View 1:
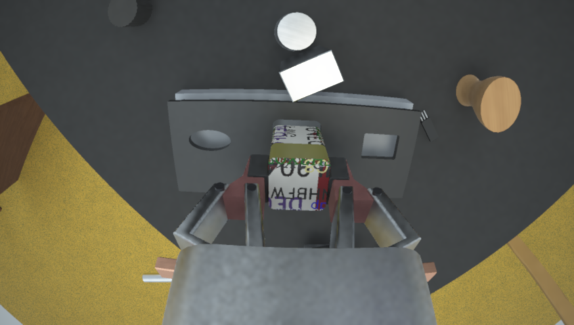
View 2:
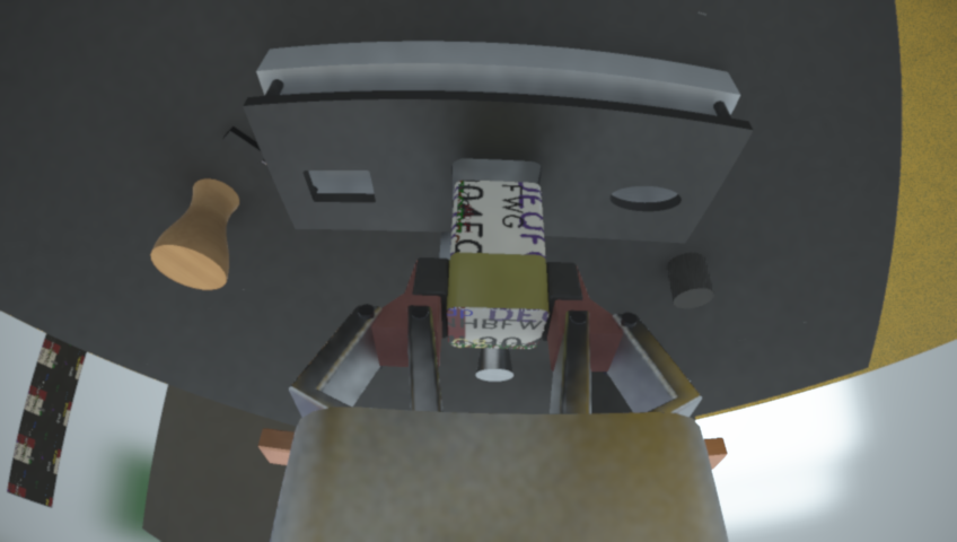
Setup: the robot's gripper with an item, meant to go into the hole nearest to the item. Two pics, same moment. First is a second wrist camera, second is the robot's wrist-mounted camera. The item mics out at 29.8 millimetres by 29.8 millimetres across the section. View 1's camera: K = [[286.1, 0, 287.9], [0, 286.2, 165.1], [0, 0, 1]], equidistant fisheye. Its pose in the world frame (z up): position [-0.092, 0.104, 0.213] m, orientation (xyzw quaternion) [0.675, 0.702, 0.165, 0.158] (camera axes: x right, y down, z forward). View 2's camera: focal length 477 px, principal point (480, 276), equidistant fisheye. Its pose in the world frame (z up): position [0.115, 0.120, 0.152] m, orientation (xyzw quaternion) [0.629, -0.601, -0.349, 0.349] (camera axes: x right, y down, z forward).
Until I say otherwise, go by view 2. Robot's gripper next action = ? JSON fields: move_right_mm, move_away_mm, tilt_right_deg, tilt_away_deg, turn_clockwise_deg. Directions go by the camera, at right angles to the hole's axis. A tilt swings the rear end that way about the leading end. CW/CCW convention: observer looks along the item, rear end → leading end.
{"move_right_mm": -0.2, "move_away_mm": -0.3, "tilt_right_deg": 0, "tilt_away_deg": 0, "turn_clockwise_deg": 0}
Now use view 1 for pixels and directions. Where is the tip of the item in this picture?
(296, 147)
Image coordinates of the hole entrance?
(296, 143)
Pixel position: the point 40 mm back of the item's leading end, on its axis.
(297, 177)
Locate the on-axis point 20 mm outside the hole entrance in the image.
(296, 155)
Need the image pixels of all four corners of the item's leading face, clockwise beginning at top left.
(273, 125), (320, 126), (316, 168), (272, 167)
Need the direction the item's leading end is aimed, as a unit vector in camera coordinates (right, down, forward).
[0.00, -0.44, 0.90]
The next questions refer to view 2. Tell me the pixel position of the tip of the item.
(495, 208)
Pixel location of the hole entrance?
(495, 190)
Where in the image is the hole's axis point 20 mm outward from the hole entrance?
(495, 233)
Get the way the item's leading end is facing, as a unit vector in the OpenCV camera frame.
[0.02, -0.86, 0.51]
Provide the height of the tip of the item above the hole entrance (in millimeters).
8.5 mm
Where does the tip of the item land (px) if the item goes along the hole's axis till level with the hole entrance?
(495, 190)
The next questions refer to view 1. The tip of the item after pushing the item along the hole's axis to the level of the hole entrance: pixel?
(295, 142)
